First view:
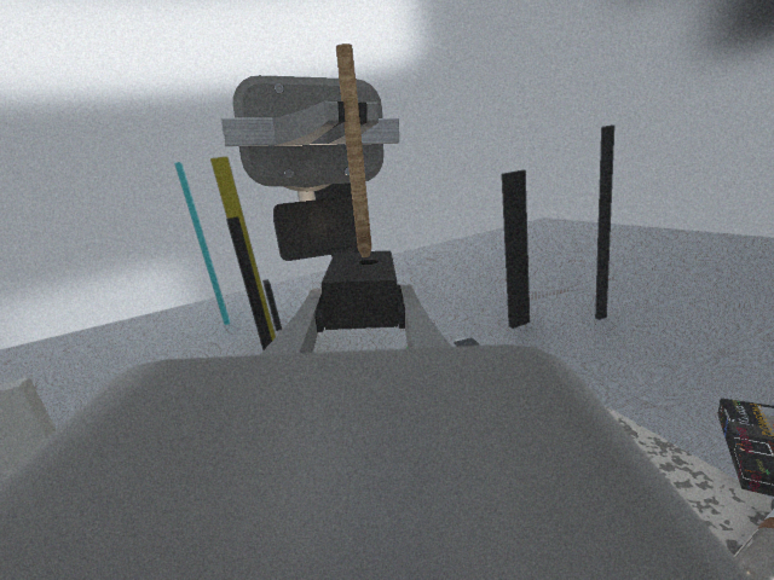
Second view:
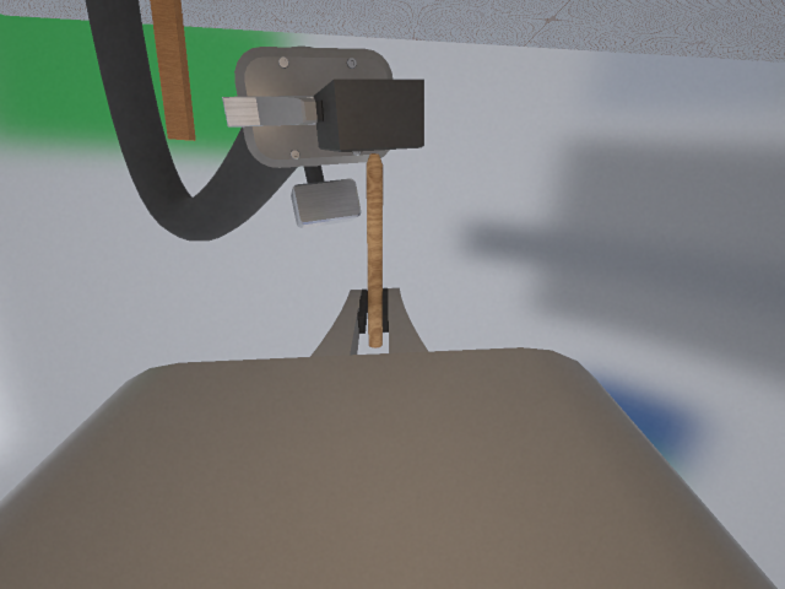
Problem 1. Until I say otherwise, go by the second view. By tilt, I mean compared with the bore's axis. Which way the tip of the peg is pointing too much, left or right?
It points too much to the right.

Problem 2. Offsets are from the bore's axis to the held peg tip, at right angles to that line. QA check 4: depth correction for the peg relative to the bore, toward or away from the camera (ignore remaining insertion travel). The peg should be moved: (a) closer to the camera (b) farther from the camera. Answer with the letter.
b

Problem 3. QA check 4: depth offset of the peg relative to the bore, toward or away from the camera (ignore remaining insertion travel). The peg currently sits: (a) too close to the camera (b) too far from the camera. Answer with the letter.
a

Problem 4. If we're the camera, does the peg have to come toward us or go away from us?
away from us
